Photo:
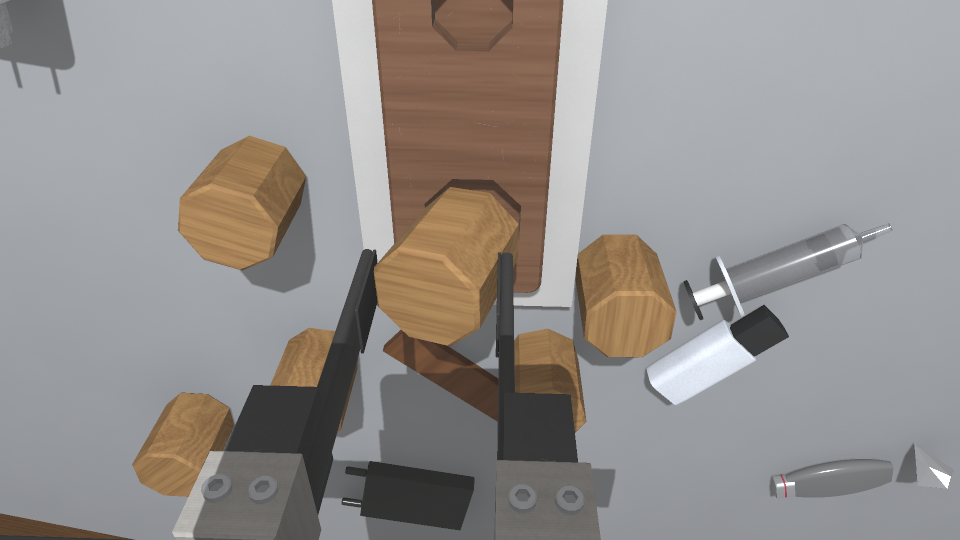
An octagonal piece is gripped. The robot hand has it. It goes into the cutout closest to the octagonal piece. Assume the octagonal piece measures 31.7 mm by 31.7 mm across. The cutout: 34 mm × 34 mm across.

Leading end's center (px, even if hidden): [472, 231]
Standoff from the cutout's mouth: 21 mm
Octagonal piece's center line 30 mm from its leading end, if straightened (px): [467, 288]
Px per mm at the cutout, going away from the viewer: 2.4
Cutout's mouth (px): [472, 221]
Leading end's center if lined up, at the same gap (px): [469, 254]
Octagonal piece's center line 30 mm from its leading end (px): [436, 284]
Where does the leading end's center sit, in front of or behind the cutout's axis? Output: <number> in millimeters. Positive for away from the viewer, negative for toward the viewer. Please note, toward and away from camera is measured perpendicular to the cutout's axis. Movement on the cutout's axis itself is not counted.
-9
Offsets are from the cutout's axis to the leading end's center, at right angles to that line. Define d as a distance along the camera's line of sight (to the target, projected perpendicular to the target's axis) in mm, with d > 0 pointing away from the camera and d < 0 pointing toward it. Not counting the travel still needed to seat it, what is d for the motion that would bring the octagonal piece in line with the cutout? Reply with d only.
9
